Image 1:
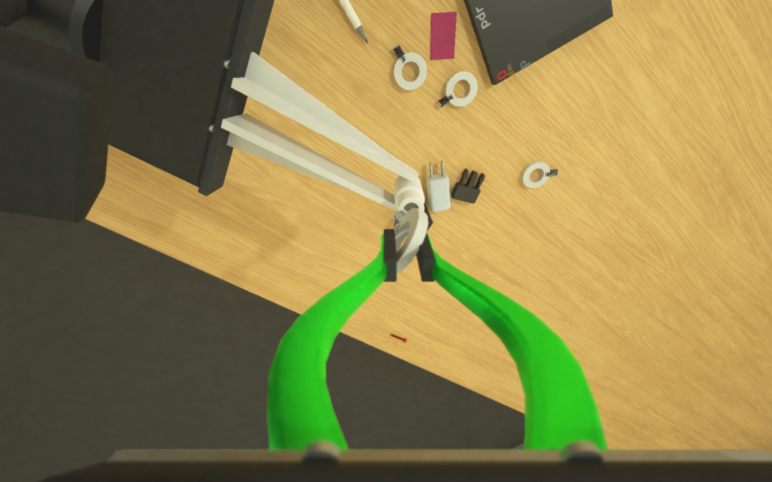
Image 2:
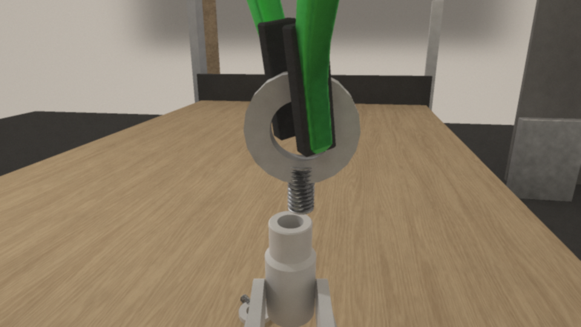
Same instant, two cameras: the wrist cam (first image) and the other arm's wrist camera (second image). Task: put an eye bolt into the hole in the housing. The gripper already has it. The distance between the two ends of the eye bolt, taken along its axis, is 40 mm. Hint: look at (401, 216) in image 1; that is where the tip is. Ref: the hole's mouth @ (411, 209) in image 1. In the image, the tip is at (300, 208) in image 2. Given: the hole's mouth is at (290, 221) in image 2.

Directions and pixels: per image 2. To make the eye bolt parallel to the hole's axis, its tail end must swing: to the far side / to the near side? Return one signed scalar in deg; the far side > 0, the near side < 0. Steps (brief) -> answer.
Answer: If it were straight, the eye bolt would be seen about 60° from end-on
It's seen about 60° from end-on
Its tail end leans 60 - 60 = 0°
Answer: 0
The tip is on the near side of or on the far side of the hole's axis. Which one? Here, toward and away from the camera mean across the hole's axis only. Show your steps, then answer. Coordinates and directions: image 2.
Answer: Image 2: tip at (300, 208), hole at (290, 221)
Image 1: tip at (401, 216), hole at (411, 209)
Let g be the gap along the axis, d the offset away from image 2's camera, and s the offset to the right in image 2
s ≈ 3.1 mm
In image 2 it looks 3.8 mm out along the axis: 0.85 g + 0.53 d - 0.01 s = 3.8
In image 1 it looks -5.5 mm across the axis (right is positive): 0.77 d - 0.64 s = -5.5
Solving: g = 7.4 mm, d = -4.6 mm
Answer: Near side
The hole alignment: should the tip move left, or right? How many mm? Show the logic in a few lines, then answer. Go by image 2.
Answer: Tip at (300, 208), hole at (290, 221)
Gap along the axis ≈ 7.4 mm
Pushed straight in, it lands at (300, 229)
Its miss has a component of 10.1 px right
Scale that way ≈ 3.23 px/mm
Offset = 10.1 / 3.23 = 3.1 mm
Answer: 3.1 mm left
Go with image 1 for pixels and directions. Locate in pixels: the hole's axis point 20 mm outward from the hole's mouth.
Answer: (414, 227)
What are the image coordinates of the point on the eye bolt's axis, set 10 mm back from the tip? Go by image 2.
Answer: (301, 177)
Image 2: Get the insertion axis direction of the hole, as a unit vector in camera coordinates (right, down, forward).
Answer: [0.00, 0.92, 0.39]
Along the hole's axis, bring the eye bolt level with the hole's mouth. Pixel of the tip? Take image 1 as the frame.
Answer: (400, 210)
